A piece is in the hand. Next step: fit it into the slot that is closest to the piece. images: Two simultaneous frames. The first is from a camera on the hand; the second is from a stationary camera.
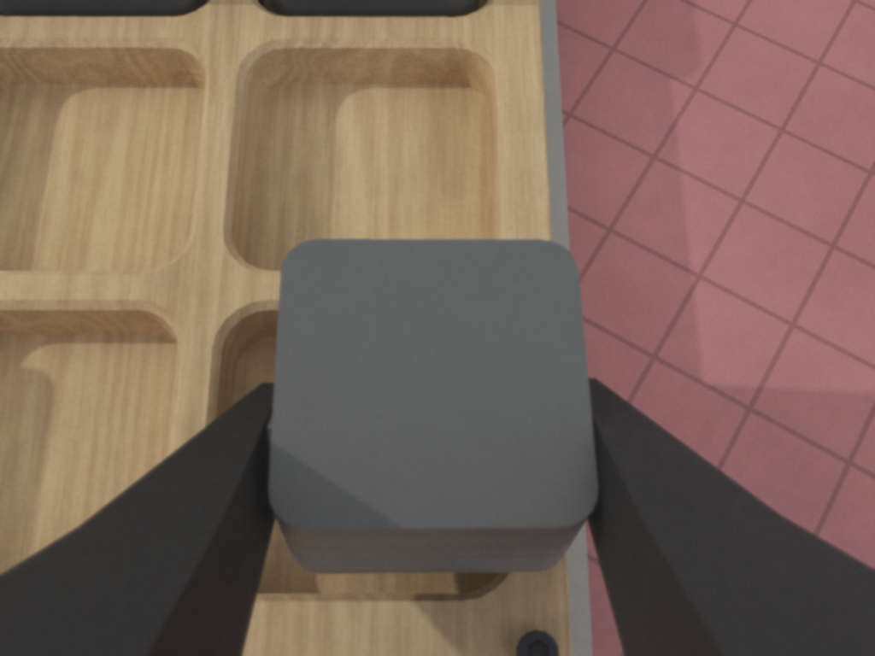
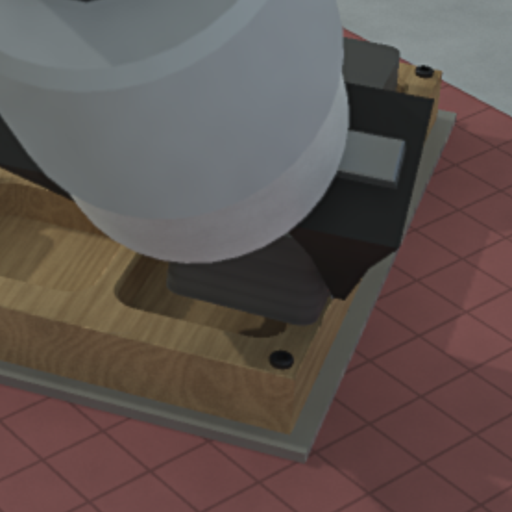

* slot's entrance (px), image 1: [359, 441]
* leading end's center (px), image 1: [427, 438]
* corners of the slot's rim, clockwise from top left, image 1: [223, 306], [502, 306], [510, 592], [199, 592]
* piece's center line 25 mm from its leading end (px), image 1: [431, 378]
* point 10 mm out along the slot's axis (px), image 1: [355, 424]
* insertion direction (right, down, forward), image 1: [0.00, 0.38, 0.92]
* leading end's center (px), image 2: [257, 271]
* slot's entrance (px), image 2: [219, 273]
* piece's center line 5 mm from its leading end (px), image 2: [259, 256]
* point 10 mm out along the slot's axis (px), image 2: [221, 244]
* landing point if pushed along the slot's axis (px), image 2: [256, 283]
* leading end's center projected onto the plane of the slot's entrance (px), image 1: [427, 444]

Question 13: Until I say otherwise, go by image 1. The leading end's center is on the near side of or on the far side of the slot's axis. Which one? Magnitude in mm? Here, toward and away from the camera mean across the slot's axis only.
near side, 2.2 mm

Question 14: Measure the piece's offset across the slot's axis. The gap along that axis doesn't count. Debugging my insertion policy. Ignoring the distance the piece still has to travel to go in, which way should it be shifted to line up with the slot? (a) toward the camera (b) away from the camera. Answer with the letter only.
b

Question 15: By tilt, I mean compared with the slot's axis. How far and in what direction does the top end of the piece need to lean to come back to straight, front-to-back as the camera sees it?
3° toward the camera

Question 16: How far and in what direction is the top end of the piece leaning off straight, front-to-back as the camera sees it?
3° away from the camera

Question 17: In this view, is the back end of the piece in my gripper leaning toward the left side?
No

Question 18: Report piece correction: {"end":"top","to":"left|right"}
{"end":"top","to":"left"}

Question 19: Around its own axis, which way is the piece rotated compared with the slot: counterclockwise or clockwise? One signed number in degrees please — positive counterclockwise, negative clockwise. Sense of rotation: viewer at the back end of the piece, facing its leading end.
1

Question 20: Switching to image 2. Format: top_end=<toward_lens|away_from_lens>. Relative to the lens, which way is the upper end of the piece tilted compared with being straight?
top_end=away_from_lens

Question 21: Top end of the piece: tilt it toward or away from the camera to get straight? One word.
toward
